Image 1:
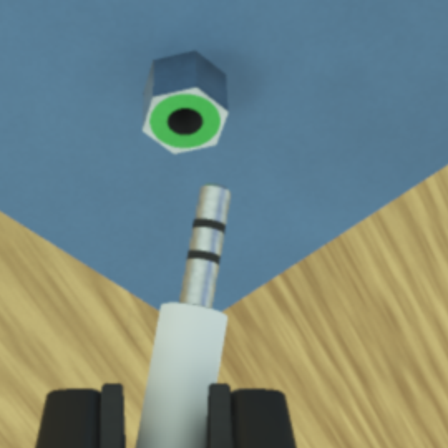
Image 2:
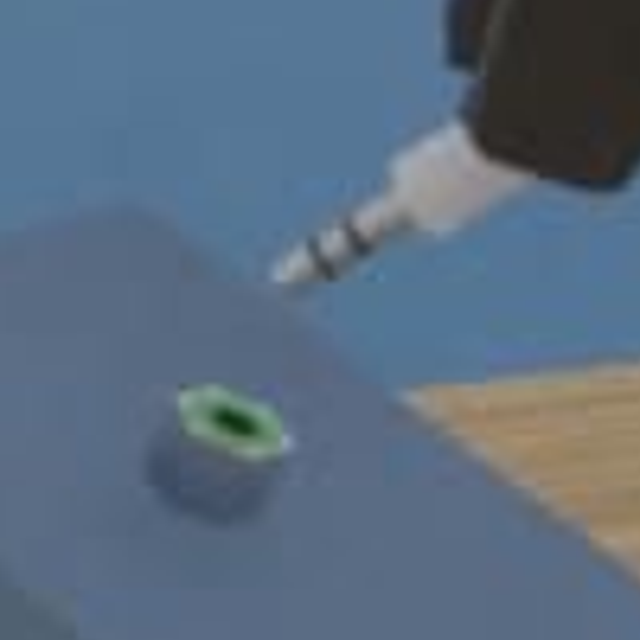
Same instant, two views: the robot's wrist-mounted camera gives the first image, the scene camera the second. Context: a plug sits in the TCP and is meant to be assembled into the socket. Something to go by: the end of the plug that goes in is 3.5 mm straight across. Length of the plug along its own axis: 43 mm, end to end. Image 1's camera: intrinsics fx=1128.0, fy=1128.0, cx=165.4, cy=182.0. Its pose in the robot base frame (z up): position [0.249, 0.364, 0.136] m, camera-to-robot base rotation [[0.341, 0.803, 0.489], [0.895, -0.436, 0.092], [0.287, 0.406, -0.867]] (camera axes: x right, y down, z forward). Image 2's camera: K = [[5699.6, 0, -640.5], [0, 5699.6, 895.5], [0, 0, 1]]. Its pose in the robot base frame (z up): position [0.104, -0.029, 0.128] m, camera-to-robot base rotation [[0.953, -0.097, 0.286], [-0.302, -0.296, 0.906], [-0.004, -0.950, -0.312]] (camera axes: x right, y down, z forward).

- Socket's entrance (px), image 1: [185, 121]
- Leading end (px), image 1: [215, 186]
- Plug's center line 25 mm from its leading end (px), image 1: [175, 416]
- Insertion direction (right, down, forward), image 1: [0.00, -0.68, 0.73]
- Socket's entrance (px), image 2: [233, 422]
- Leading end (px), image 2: [280, 285]
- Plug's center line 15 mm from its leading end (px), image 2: [429, 191]
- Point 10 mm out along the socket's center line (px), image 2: [280, 320]
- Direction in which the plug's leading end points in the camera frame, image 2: [-0.70, 0.44, 0.57]
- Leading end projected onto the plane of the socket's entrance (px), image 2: [227, 401]
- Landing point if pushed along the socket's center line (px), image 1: [212, 119]

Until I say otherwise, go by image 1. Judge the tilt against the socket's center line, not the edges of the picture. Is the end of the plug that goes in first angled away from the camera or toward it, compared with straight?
toward

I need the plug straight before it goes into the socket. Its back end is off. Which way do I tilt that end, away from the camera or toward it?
Toward the camera.

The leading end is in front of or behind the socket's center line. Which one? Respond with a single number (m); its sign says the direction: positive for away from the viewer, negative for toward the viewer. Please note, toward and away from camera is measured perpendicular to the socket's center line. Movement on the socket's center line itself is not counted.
-0.0002

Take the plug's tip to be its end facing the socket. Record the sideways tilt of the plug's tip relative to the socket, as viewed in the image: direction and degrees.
Right, 11°

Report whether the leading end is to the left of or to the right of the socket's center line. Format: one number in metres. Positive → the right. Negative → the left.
0.0032

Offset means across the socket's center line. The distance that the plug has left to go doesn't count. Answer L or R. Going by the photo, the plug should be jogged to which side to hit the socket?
L
